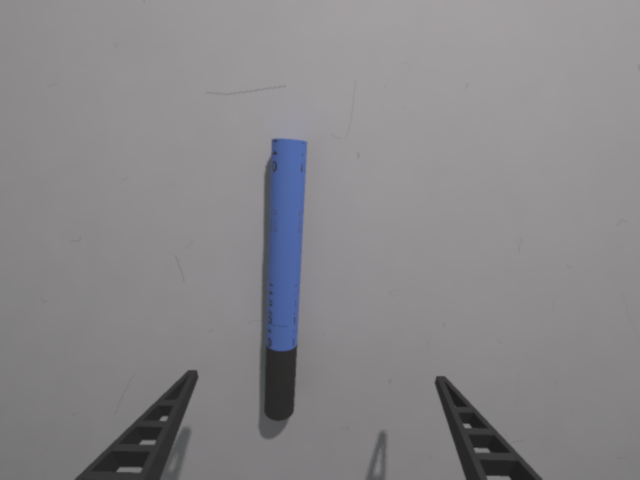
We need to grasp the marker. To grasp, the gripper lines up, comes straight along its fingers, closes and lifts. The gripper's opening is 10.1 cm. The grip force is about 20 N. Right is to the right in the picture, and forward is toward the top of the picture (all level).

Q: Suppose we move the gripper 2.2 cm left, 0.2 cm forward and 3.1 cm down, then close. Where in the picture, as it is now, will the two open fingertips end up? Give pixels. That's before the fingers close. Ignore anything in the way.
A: (178, 331) and (371, 336)

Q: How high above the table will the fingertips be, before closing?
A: 0.6 cm

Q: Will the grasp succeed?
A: Yes

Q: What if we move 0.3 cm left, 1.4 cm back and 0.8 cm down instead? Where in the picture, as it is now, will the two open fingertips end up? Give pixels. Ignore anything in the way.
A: (200, 388) and (419, 393)

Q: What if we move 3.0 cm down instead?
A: (220, 337) and (415, 342)
